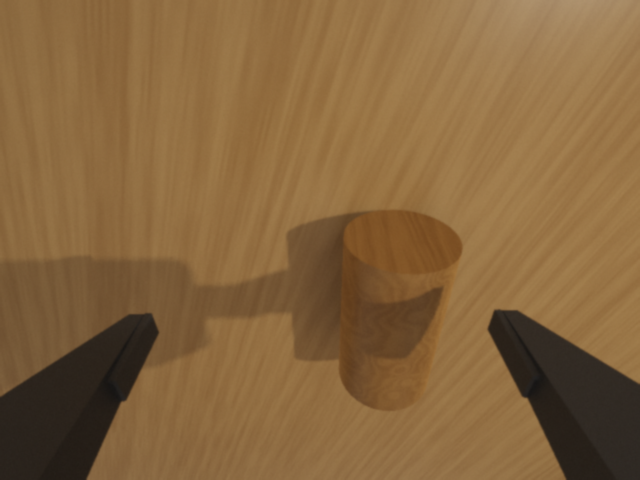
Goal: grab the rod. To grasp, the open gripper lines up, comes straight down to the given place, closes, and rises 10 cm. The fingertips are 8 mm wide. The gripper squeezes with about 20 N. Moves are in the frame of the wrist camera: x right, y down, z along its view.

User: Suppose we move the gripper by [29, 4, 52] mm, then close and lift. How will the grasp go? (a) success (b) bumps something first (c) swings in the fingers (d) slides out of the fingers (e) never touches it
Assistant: a

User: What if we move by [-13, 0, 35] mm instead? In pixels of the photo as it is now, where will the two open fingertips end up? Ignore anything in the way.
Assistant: [164, 300] and [410, 297]
